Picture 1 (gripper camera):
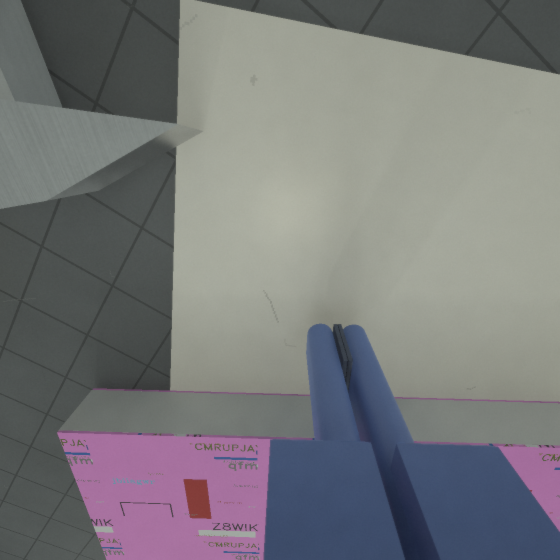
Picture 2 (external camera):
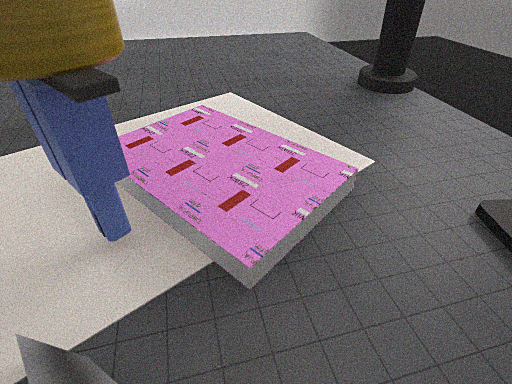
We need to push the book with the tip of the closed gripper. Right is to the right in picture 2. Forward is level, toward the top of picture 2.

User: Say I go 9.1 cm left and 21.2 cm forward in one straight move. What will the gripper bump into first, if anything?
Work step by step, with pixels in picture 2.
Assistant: Path of the gripper's tip: (115, 229) to (106, 110)
Height above the table: 0.8 cm to 0.8 cm
After 5.7 cm, a finger hits the book at (122, 182).
Answer: The book
